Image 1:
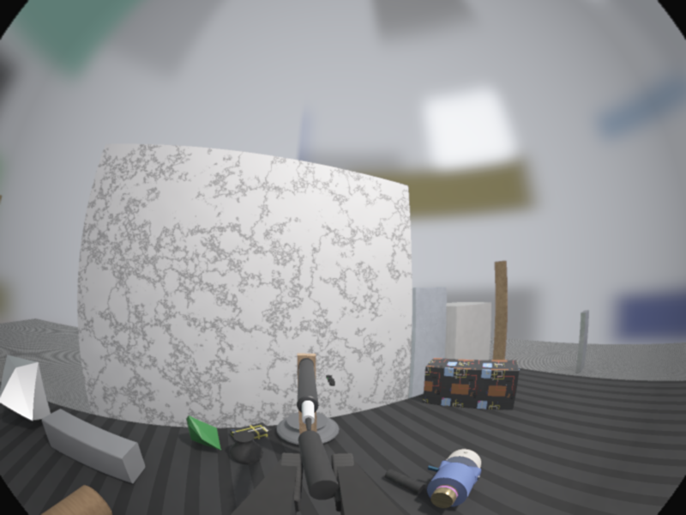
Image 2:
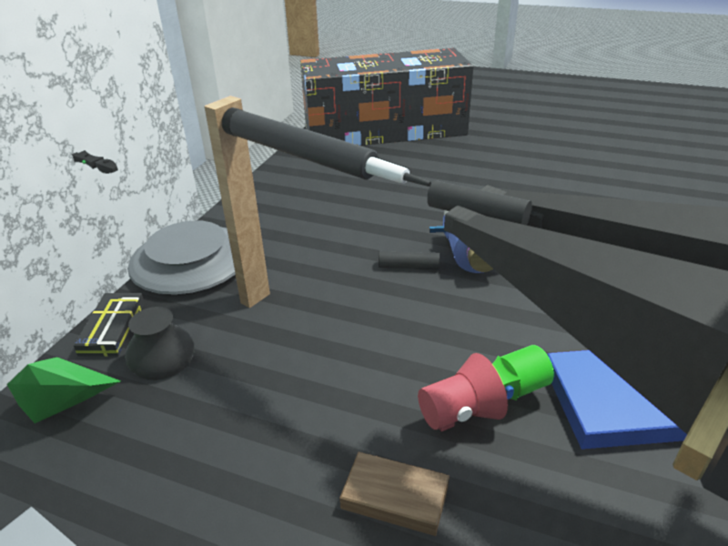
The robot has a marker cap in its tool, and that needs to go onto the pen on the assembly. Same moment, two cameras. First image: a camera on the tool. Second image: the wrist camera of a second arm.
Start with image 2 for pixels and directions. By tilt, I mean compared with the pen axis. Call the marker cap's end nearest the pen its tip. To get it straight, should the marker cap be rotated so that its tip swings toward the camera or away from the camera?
Away from the camera

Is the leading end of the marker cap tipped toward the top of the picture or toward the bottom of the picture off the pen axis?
Down

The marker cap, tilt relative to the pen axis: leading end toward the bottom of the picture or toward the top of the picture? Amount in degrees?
5° down

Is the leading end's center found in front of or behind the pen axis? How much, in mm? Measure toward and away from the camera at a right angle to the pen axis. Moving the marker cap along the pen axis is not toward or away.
1.8 mm behind

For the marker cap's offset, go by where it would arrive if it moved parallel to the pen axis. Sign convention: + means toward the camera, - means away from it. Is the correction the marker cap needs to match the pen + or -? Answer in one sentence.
The correction is +.

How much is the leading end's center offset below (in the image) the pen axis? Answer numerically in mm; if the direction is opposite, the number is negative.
+2.9

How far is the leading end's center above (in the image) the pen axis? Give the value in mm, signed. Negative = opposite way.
-2.9
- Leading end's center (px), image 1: (309, 439)
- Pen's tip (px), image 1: (308, 431)
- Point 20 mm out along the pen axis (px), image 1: (310, 457)
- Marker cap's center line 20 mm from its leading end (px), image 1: (316, 464)
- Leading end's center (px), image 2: (432, 193)
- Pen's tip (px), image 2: (429, 184)
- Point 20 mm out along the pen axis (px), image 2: (477, 199)
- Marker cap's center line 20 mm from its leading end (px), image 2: (483, 205)
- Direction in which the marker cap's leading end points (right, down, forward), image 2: [-0.84, -0.27, 0.47]
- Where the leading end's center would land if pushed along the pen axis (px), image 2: (429, 192)
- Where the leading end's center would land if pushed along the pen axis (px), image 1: (309, 437)

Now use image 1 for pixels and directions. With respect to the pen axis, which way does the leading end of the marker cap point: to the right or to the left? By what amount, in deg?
6° left

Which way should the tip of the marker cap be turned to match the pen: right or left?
Right
